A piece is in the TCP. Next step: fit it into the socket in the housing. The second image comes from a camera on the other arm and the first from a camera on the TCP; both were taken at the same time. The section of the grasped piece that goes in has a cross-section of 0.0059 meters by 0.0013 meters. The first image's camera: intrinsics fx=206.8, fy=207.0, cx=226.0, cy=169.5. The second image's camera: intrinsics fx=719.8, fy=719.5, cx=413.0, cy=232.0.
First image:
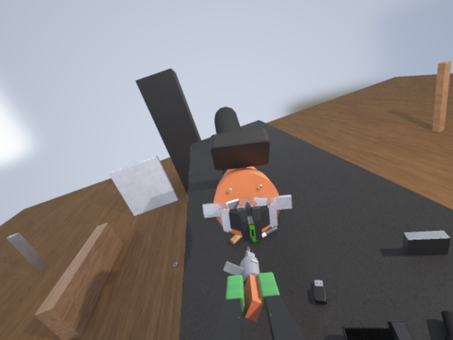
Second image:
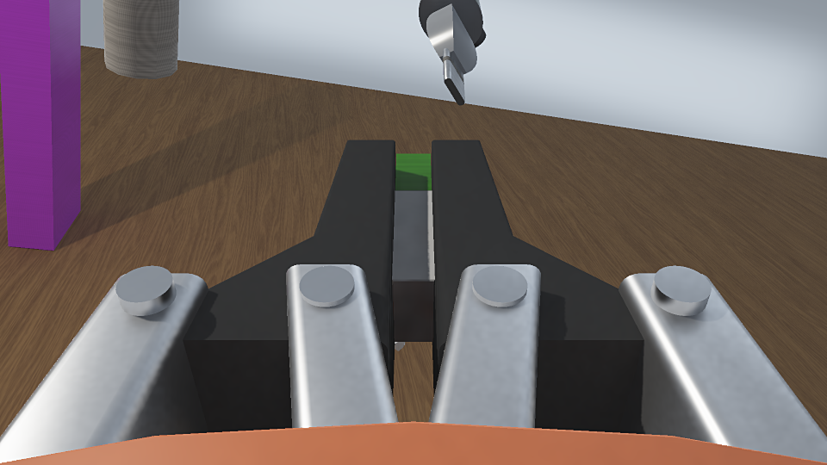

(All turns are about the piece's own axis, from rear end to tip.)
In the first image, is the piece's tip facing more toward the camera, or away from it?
Away

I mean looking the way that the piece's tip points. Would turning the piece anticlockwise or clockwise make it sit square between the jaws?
Anticlockwise

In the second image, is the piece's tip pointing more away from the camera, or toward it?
Toward

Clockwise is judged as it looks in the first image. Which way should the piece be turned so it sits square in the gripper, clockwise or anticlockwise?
Anticlockwise
